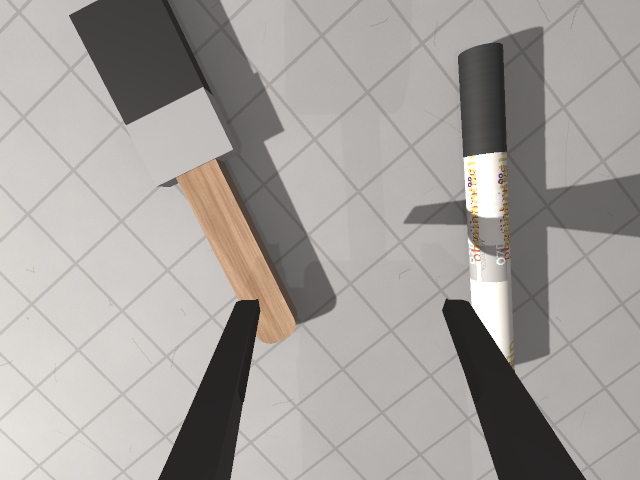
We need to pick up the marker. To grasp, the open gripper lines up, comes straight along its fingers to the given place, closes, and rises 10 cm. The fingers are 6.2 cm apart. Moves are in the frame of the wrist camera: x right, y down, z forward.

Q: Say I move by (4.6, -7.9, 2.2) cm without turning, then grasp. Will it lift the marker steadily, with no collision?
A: Yes

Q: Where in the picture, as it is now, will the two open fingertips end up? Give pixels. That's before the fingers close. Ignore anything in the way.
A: (384, 98) and (539, 97)

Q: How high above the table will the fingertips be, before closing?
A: 0.9 cm

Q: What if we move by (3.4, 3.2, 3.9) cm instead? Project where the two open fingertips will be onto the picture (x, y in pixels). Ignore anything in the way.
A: (349, 358) and (487, 358)

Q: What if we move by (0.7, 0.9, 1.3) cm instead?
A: (284, 321) and (449, 320)
